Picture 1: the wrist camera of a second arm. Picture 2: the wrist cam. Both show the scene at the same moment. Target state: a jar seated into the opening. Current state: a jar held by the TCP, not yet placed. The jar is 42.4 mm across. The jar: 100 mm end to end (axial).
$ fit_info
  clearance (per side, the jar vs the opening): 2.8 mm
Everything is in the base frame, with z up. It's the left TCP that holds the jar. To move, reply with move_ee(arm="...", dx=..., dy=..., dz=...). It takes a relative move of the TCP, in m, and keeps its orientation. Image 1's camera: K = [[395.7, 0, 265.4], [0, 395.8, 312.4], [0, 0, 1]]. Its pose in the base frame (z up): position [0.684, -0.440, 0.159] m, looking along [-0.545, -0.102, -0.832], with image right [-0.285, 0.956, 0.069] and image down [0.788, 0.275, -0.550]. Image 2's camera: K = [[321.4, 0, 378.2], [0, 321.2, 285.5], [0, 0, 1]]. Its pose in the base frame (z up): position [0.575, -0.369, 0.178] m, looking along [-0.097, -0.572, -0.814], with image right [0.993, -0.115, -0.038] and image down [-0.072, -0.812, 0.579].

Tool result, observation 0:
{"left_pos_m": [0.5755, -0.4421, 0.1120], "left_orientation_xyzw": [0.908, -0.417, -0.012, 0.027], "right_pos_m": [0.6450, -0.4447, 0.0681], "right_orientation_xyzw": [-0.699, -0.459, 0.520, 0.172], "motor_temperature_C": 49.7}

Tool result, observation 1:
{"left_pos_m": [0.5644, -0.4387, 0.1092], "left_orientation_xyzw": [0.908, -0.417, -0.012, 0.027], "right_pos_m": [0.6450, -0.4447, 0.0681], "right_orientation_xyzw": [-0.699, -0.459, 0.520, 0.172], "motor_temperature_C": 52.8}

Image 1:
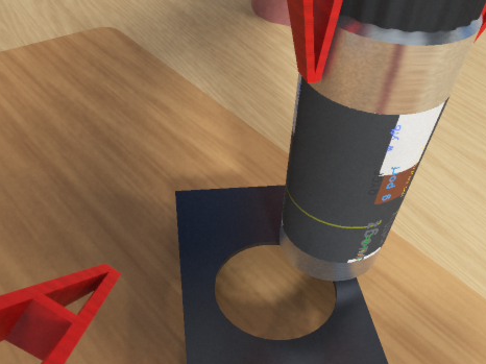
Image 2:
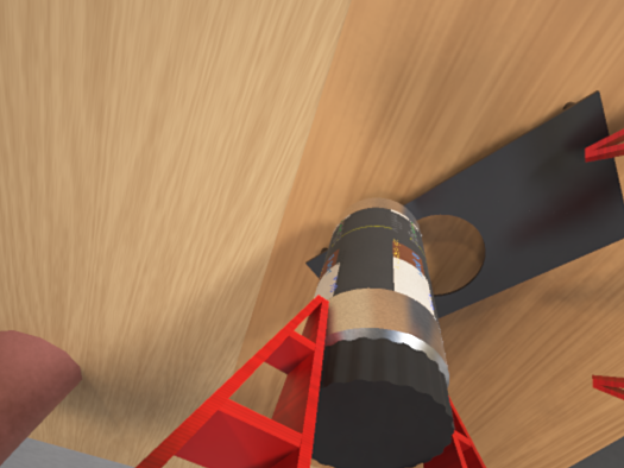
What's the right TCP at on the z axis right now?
0.0681
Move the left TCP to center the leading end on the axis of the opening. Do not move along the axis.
move_ee(arm="left", dx=0.0291, dy=-0.0150, dz=0.0000)
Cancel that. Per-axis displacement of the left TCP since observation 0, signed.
[-0.0111, 0.0034, -0.0028]
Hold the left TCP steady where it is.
move_ee(arm="left", dx=0.0000, dy=0.0000, dz=0.0000)
